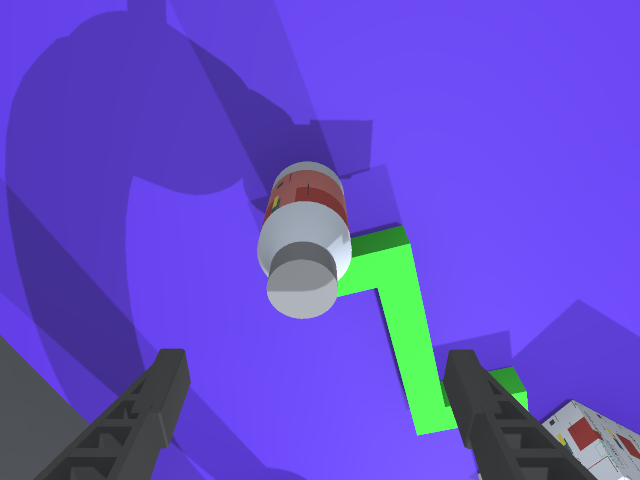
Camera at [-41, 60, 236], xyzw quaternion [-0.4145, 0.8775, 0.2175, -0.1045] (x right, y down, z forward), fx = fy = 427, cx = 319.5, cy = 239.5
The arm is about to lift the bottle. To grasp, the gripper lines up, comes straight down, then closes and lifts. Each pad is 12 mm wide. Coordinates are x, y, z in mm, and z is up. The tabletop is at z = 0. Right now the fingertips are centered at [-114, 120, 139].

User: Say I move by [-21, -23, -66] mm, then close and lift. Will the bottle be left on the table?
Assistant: Yes

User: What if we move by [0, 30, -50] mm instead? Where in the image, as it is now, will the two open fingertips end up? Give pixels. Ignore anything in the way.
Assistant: [171, 314] and [353, 314]

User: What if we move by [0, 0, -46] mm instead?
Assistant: [219, 281] and [415, 282]

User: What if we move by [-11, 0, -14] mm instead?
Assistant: [223, 353] and [450, 353]

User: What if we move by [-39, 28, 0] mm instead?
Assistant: [217, 465] and [436, 466]

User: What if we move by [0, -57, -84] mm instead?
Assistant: [328, 164] and [505, 165]

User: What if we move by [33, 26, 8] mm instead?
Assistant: [27, 364] and [309, 365]

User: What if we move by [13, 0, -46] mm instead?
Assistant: [194, 259] and [396, 260]

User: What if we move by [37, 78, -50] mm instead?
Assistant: [31, 316] and [213, 316]
